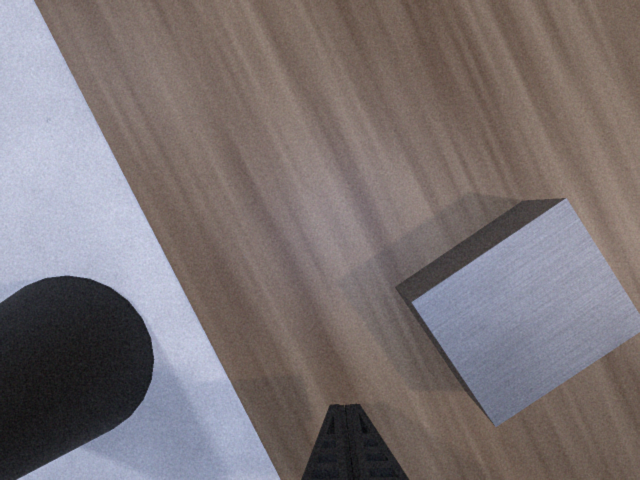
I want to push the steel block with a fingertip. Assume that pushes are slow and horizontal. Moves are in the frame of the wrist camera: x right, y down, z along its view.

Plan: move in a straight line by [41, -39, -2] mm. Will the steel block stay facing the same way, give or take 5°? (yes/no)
no

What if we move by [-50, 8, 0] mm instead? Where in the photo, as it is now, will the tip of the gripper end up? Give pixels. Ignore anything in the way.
[173, 451]
